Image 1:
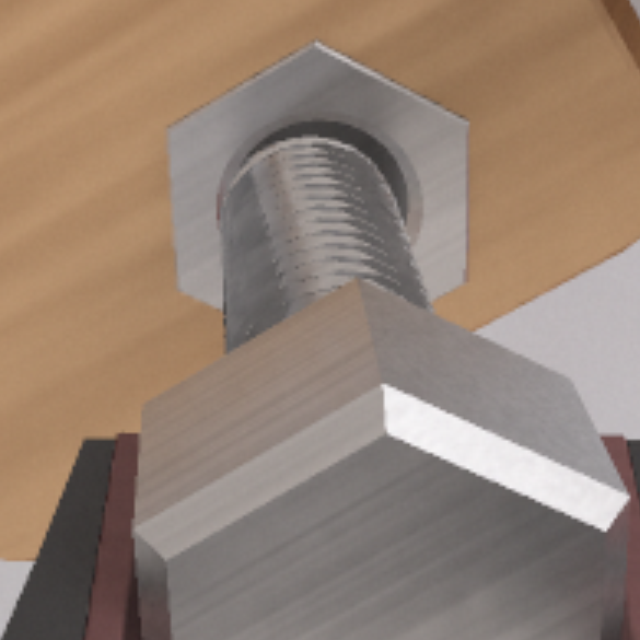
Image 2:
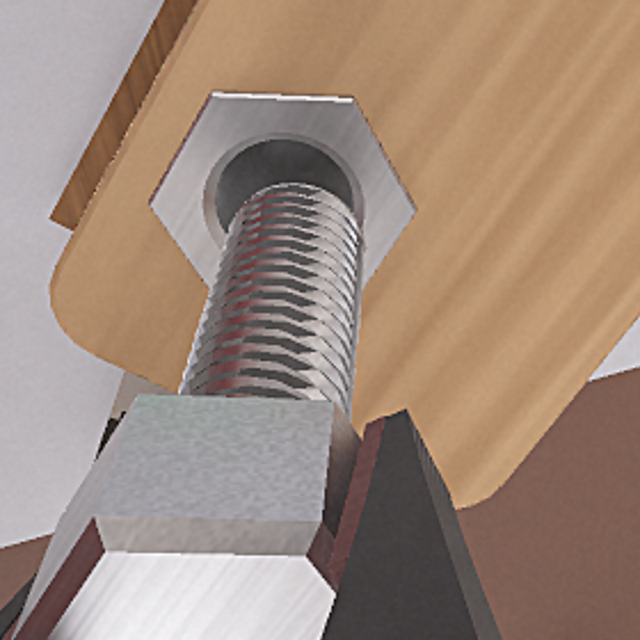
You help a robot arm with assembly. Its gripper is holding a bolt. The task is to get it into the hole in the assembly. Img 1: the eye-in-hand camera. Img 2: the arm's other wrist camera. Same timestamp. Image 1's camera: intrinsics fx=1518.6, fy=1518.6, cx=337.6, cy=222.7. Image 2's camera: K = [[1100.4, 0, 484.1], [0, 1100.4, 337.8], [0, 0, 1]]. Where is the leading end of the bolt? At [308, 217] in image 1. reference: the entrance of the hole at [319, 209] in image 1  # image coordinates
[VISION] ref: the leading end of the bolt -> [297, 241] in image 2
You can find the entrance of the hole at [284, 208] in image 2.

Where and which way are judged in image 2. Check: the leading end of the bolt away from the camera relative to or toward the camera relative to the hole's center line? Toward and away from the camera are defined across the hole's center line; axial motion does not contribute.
away
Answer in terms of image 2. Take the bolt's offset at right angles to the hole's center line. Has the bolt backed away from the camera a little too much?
Yes
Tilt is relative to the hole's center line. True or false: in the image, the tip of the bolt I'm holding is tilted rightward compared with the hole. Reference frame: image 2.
True
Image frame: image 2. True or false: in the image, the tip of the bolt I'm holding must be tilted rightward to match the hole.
False
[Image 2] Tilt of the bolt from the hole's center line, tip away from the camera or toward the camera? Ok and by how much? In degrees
toward, 3.7°
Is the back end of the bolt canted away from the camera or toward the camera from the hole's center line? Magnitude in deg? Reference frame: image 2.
away, 3.7°
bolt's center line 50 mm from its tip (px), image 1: [349, 437]
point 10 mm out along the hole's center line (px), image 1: [320, 243]
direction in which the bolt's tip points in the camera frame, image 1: [-0.08, -0.36, 0.93]
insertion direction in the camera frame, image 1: [-0.01, -0.38, 0.92]
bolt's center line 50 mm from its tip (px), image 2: [255, 461]
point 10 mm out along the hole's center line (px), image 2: [280, 236]
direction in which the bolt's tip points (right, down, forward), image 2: [-0.05, -0.55, 0.84]
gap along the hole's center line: 8 mm
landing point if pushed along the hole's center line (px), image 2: [300, 218]
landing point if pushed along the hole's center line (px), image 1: [308, 190]
